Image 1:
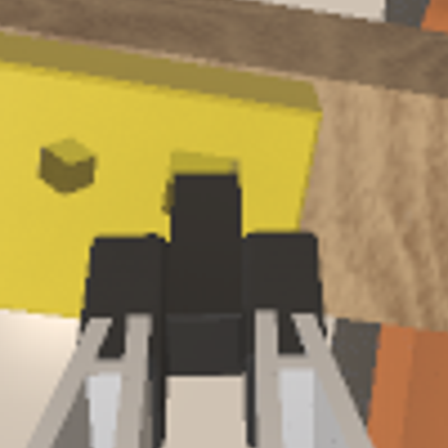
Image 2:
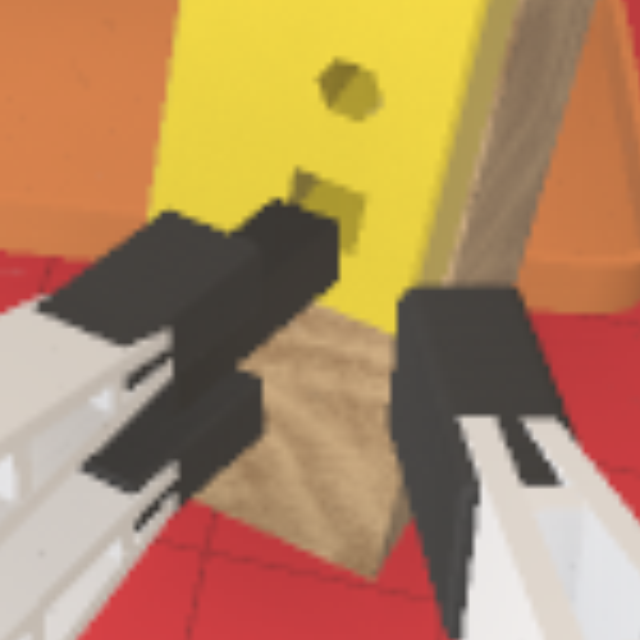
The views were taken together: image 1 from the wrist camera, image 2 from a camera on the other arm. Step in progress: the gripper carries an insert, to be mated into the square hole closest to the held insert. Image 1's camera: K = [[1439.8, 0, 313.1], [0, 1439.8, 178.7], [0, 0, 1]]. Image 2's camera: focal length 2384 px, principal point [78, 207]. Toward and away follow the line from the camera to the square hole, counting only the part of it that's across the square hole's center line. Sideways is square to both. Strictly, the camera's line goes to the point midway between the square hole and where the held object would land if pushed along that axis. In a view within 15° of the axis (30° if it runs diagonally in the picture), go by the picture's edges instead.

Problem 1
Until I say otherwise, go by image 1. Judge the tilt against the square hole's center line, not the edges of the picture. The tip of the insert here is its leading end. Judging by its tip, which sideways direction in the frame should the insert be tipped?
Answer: Left
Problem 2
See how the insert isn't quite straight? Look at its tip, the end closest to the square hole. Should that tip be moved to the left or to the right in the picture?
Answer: Left
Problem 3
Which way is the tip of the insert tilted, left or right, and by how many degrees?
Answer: Right, 3 degrees
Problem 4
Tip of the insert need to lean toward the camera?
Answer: No
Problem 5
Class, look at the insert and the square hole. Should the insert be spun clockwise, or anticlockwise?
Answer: clockwise
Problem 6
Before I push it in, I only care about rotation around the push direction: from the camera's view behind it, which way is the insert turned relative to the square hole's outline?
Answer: Counterclockwise
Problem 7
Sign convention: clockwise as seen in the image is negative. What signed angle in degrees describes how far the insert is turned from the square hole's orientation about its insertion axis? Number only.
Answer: 11
